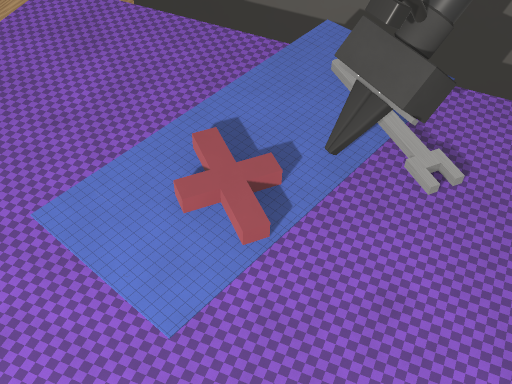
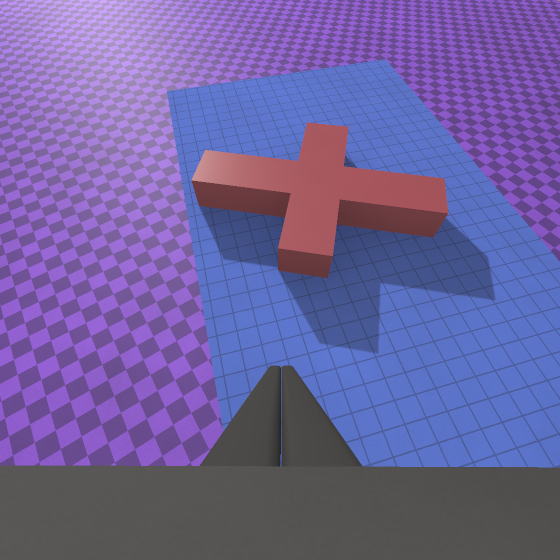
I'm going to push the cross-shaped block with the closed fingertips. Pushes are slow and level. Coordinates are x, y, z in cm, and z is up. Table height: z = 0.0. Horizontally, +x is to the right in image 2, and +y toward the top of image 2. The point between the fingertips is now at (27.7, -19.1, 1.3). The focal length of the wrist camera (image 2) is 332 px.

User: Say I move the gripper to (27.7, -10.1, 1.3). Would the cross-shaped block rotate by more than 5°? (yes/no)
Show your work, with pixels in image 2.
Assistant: The push goes from (281, 378) to (281, 224).
In image 2, it goes mostly up.
The center of mass is at (316, 192).
The push's line passes left of the center of mass.
Pushing up, left of the center of mass, turns it clockwise.
Answer: yes

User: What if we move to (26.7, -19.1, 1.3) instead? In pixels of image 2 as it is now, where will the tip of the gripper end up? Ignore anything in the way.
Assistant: (259, 379)

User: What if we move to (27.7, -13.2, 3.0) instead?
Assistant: (280, 249)

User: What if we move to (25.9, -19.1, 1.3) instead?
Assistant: (241, 378)

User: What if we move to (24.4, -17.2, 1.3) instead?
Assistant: (212, 338)

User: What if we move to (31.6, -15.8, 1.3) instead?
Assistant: (359, 312)

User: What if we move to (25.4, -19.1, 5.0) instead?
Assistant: (215, 350)
